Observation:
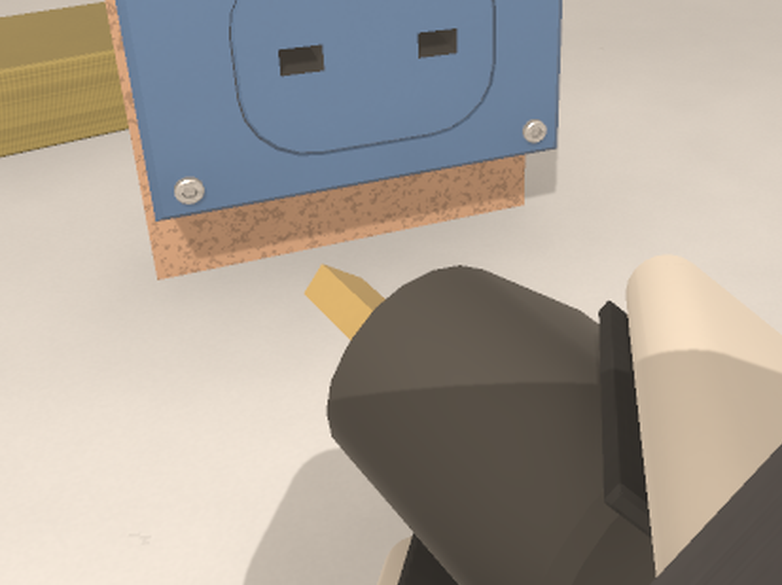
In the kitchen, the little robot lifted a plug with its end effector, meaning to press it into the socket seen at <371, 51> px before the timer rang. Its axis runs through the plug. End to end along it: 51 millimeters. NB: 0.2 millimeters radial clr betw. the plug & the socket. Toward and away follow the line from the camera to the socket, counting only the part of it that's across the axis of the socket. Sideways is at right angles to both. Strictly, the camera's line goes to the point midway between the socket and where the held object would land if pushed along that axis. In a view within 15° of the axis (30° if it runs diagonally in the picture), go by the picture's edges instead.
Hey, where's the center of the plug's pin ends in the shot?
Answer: [396, 306]
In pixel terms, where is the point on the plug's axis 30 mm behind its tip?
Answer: [548, 441]
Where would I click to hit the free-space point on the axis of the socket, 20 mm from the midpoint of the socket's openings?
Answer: [408, 100]
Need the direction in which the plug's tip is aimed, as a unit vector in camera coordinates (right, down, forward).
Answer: [-0.66, -0.36, 0.66]
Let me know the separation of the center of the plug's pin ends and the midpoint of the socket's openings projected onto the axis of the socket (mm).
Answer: 46 mm
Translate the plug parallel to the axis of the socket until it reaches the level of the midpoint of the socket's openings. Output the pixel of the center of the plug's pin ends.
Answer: [316, 147]
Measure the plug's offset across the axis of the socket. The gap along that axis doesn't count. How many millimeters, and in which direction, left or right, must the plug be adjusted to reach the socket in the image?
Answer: 15 mm, right
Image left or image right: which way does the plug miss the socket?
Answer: Image left
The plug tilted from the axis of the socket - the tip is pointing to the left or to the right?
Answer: Left
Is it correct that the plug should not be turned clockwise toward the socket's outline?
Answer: Yes
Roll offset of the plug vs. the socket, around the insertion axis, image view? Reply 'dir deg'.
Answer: cw 40
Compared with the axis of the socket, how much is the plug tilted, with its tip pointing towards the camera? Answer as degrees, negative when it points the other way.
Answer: 6
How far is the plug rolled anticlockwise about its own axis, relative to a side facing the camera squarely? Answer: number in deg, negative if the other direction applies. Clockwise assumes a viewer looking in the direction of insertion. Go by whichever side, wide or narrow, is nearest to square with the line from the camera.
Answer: 16
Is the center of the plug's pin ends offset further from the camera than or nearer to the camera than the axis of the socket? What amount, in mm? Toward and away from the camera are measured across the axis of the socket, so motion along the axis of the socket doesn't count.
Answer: Further, 10 mm
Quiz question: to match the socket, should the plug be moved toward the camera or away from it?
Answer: Toward it
